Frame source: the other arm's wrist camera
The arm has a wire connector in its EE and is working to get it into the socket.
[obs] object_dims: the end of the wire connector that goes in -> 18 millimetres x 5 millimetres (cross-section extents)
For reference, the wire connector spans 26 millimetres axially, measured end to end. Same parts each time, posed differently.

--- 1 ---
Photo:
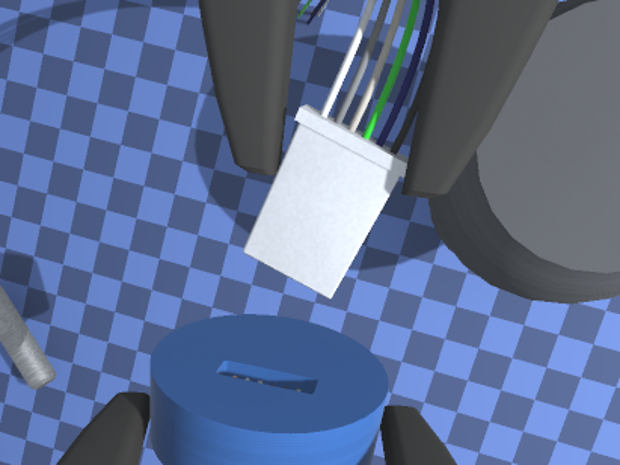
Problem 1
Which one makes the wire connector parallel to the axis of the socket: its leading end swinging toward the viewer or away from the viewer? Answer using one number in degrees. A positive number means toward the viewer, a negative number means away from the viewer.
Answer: 5
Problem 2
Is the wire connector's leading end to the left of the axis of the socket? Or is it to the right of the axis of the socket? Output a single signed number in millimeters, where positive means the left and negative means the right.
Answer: -1.8
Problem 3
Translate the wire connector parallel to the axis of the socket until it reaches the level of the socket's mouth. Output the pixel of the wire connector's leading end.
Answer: (278, 362)

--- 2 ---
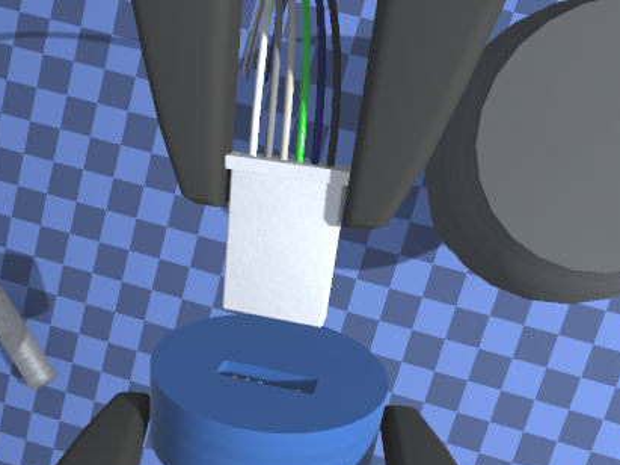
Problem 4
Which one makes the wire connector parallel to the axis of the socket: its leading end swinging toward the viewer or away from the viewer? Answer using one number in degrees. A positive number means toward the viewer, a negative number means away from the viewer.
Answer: 0
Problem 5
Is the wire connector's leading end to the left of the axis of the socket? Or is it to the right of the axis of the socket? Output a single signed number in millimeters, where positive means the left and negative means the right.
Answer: 0.0
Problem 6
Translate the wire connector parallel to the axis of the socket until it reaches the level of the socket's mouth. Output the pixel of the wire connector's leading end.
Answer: (267, 376)

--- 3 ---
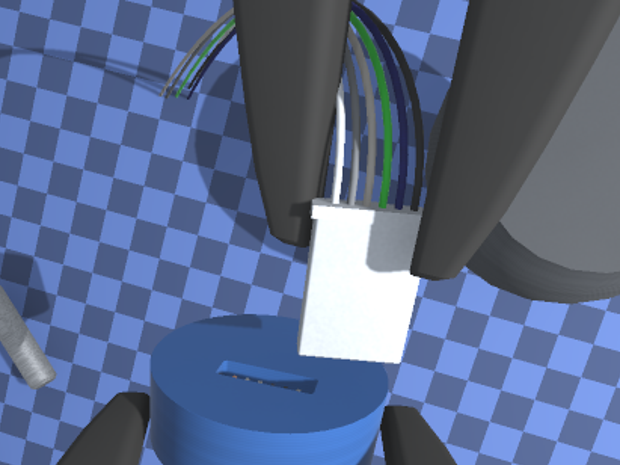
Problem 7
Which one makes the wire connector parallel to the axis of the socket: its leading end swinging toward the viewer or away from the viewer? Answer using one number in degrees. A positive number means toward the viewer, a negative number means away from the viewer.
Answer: 0
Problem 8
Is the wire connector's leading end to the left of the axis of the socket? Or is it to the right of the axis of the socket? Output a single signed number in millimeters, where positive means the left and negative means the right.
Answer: -13.9
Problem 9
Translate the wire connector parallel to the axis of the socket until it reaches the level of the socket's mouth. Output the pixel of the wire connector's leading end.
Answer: (340, 391)

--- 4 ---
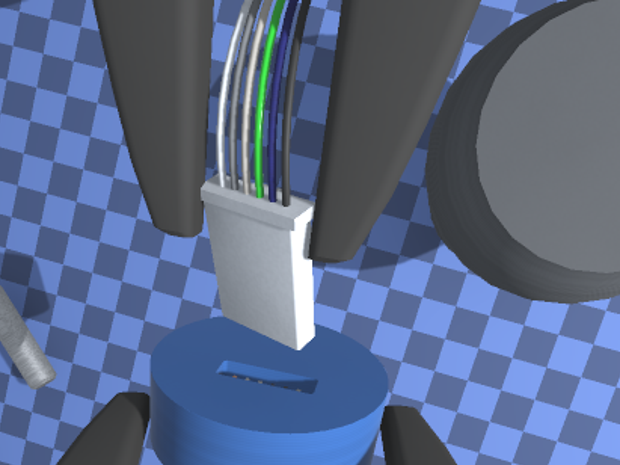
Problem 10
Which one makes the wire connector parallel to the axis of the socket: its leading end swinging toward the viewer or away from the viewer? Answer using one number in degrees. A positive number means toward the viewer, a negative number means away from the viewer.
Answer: 15
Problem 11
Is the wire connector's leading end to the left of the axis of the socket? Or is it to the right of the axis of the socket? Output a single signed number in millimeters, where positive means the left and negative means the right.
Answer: 1.0
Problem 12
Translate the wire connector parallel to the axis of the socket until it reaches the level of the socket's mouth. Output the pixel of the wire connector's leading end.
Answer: (262, 371)

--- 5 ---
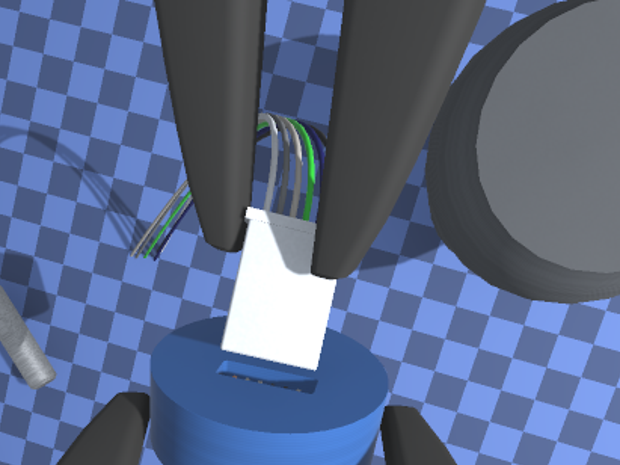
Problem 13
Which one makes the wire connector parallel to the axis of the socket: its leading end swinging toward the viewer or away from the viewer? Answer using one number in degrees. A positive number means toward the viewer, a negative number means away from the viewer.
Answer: -28
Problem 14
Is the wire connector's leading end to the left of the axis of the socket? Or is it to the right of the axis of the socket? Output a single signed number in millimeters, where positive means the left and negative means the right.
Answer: 0.3
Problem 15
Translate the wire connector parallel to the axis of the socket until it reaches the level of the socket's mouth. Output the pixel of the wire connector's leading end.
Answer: (265, 376)

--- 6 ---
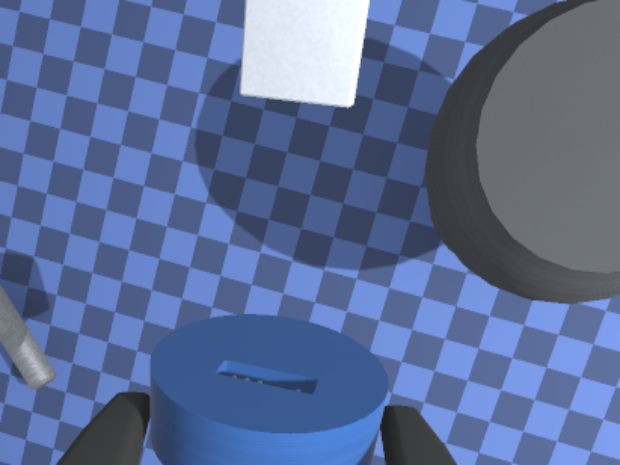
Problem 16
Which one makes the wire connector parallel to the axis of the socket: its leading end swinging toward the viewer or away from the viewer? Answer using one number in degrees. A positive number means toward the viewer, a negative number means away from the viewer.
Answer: 0
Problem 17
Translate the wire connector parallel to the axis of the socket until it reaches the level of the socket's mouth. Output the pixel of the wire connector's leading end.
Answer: (268, 357)

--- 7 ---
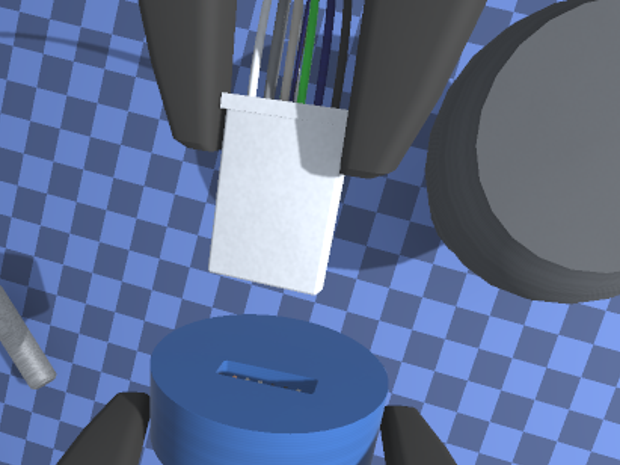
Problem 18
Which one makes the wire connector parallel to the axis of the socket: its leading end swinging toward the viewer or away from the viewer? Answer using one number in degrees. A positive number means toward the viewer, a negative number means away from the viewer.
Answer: -8
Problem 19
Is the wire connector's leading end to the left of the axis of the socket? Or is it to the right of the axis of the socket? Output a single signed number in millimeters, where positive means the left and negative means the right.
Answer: 2.1
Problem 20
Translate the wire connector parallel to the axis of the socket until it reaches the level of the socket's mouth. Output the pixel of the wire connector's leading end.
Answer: (253, 396)

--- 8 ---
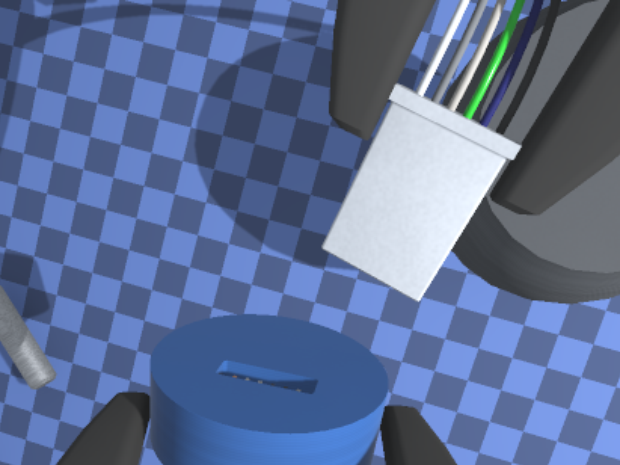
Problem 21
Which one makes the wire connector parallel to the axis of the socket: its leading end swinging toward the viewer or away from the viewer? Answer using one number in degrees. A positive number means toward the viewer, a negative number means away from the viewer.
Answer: 3
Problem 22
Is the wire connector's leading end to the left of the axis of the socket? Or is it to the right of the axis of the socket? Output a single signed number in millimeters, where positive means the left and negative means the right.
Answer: -15.4
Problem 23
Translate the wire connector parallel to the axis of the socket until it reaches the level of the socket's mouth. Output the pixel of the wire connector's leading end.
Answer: (348, 393)
